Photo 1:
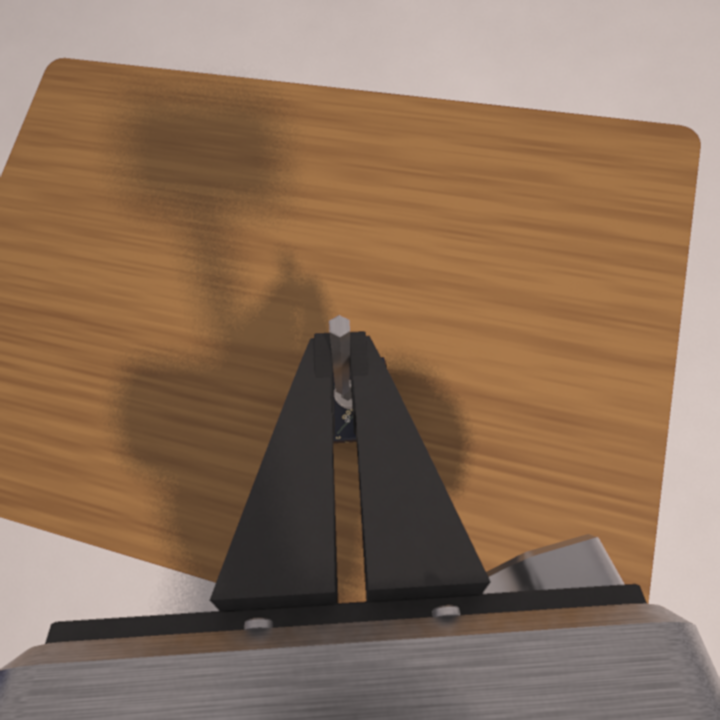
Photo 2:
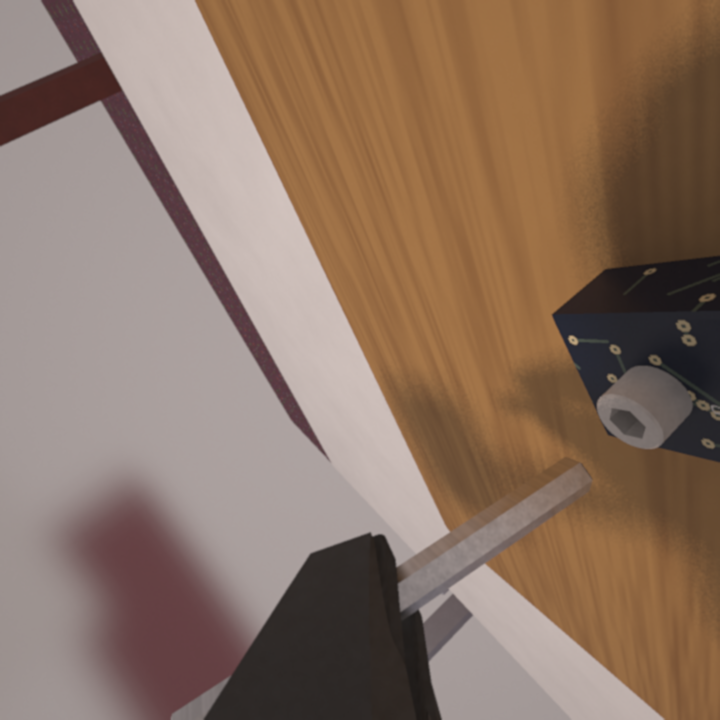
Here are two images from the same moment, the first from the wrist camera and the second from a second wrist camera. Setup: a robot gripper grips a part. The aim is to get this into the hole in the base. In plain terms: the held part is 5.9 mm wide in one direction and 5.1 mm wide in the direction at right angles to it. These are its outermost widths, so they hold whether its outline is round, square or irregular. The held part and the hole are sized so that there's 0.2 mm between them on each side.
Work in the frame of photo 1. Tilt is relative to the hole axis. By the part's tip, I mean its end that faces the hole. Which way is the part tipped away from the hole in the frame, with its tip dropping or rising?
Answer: dropping
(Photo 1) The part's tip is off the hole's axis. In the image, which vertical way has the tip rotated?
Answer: Down
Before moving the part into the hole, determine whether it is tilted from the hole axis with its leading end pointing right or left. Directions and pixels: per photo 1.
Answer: left
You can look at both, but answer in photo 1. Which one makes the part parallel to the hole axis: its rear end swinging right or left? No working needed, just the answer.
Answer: left
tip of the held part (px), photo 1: (342, 387)
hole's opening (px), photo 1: (347, 392)
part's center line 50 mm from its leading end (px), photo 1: (340, 343)
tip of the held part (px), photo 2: (579, 472)
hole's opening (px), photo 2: (626, 423)
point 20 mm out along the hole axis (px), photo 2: (544, 506)
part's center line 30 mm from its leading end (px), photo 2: (415, 582)
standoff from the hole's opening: 12.1 mm
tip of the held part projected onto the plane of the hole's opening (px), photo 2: (626, 423)
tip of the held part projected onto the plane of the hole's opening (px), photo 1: (347, 392)
